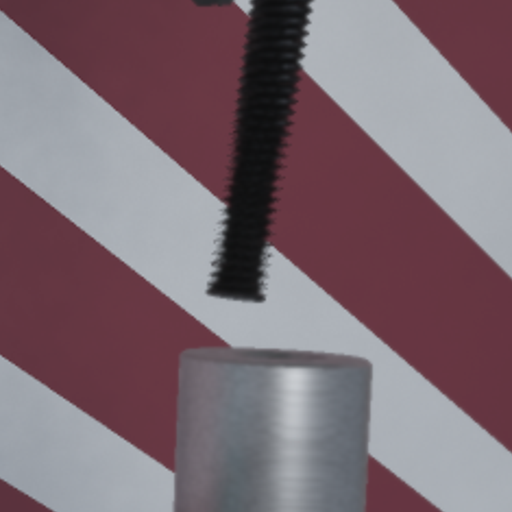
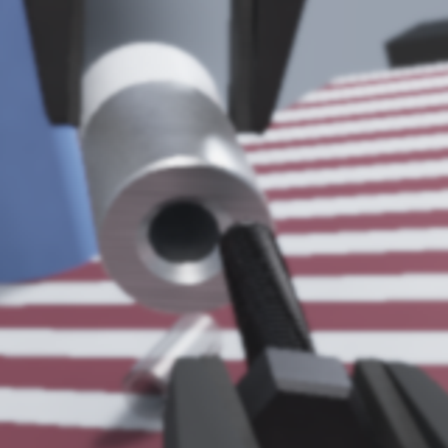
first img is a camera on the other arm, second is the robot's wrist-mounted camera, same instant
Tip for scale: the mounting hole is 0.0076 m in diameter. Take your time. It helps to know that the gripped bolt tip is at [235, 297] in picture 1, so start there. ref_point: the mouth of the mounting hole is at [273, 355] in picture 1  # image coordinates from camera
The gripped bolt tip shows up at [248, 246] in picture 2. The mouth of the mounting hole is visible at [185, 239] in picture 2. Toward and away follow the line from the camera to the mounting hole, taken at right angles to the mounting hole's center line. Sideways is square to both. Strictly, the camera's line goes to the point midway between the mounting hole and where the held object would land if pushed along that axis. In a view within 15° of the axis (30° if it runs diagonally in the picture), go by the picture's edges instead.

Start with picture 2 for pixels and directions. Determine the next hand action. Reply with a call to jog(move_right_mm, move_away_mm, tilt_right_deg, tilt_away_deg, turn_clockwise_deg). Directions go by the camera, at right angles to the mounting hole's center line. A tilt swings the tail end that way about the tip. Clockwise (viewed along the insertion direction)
jog(-5.7, 0.5, 3, 7, 0)
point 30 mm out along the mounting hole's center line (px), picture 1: [287, 57]
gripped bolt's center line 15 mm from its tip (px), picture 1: [259, 145]
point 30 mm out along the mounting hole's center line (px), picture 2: [239, 409]
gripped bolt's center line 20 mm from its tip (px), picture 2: [275, 338]
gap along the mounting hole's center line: 5.8 mm
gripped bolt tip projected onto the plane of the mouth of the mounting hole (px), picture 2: [237, 219]
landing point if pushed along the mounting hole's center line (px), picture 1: [232, 356]

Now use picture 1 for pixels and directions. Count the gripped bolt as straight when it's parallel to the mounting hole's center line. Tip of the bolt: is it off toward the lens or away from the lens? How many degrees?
Away from the lens, 3°

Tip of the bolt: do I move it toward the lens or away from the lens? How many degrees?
Toward the lens, 3°

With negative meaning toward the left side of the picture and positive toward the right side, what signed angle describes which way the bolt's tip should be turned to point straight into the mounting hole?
+6°

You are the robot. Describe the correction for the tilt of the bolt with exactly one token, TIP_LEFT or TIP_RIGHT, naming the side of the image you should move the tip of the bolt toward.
TIP_RIGHT
